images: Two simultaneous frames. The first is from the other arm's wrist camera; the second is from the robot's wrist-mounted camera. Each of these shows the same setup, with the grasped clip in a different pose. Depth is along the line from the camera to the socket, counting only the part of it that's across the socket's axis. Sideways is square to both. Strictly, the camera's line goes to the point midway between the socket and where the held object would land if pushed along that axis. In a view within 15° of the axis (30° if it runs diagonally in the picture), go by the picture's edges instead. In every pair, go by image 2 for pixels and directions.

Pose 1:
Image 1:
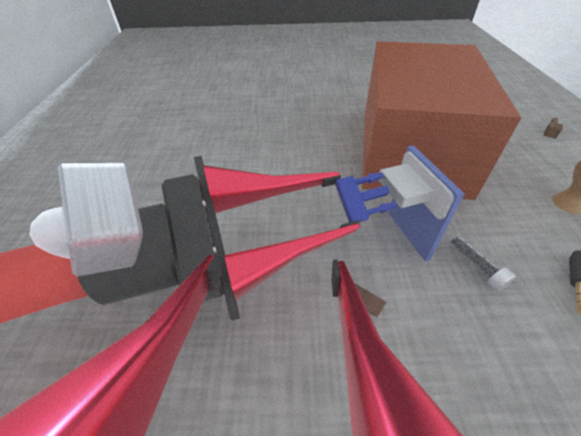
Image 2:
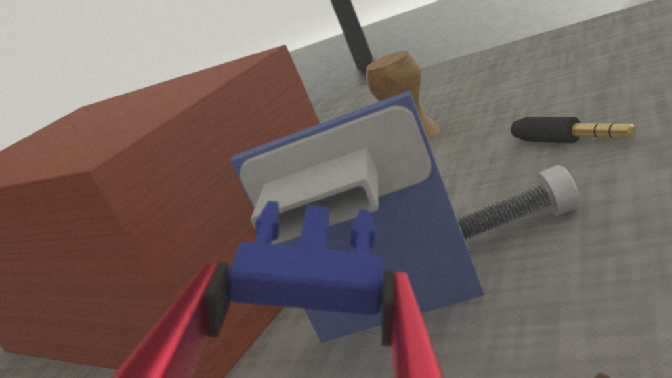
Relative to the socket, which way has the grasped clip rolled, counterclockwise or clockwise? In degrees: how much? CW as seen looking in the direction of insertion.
26° clockwise
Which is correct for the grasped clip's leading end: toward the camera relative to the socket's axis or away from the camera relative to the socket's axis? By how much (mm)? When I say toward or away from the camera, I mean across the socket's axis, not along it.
3 mm toward
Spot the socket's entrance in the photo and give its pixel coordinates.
[313, 214]
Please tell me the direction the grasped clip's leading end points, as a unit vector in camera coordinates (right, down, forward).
[0.07, -0.47, 0.88]

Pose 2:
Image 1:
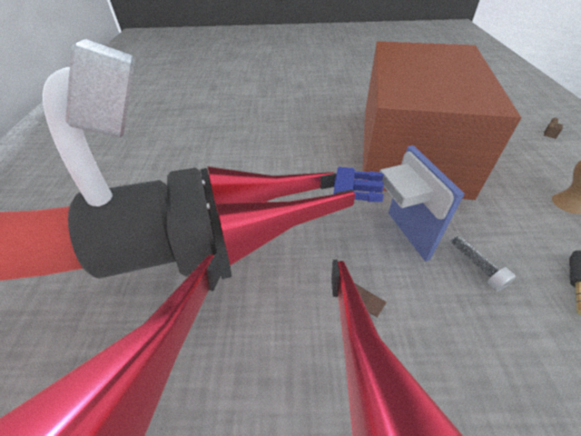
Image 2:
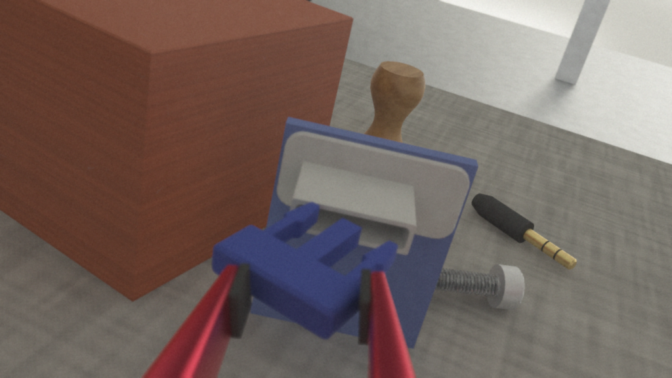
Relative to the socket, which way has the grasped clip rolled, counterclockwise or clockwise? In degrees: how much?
2° counterclockwise
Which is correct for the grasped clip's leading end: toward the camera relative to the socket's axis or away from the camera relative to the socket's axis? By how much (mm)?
3 mm toward
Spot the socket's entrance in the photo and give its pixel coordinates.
[350, 227]
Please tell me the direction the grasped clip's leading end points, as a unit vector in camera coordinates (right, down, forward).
[0.55, -0.33, 0.77]

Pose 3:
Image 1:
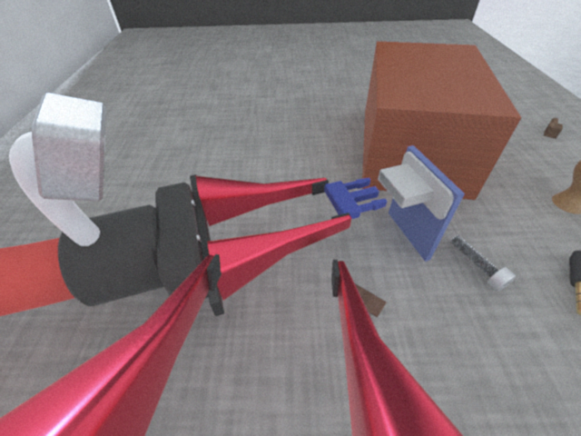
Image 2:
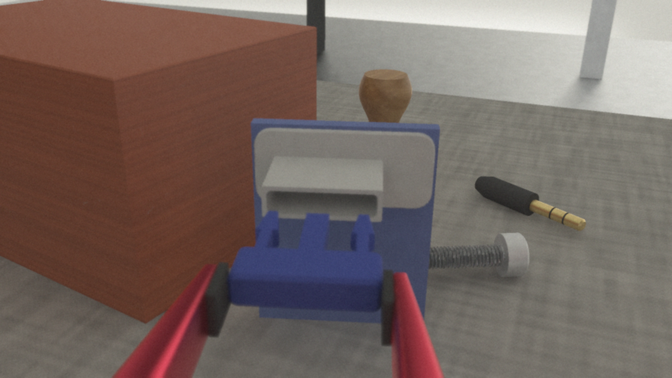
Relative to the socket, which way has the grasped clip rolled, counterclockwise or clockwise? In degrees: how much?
0°
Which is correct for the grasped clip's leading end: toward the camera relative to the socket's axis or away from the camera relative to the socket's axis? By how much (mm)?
0 mm
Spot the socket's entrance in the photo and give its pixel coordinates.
[321, 204]
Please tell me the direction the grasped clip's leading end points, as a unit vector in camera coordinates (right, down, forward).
[0.06, -0.41, 0.91]

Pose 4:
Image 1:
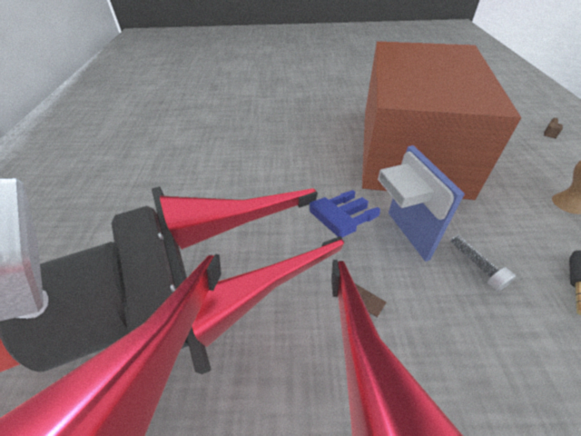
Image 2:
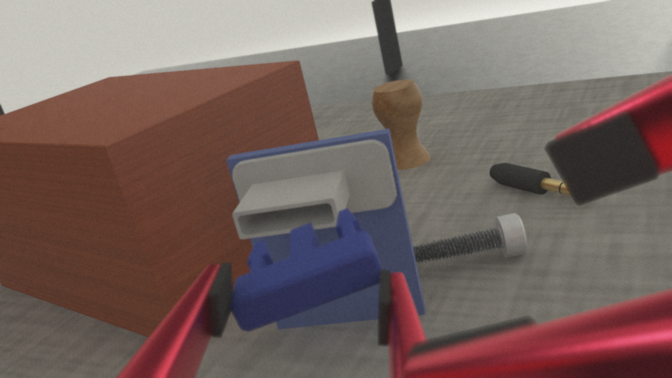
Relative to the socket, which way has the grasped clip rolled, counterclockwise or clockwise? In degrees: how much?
8° counterclockwise
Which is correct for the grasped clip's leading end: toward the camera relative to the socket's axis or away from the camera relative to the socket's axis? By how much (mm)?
16 mm toward
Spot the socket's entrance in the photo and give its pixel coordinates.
[285, 219]
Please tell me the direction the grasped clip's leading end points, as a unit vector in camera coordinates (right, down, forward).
[-0.06, -0.29, 0.95]

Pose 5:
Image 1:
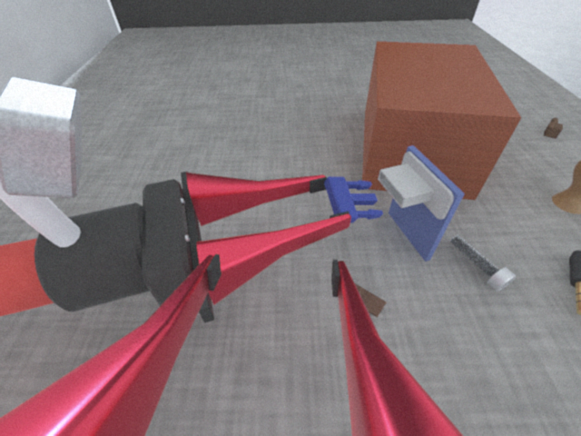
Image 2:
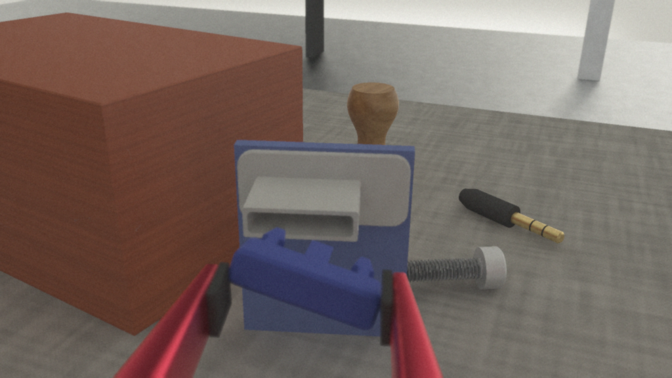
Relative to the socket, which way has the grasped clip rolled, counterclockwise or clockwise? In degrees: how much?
17° clockwise
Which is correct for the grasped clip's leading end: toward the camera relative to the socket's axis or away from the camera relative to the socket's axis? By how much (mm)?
2 mm toward
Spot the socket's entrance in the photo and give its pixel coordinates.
[300, 224]
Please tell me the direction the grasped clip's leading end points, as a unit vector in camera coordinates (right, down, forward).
[0.08, -0.13, 0.99]
